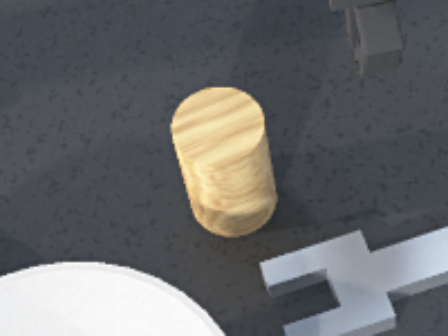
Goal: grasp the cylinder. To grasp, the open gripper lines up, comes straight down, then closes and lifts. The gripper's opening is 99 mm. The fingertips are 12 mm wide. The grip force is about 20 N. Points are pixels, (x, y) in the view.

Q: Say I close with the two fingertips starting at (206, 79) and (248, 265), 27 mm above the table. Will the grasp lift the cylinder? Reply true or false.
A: true
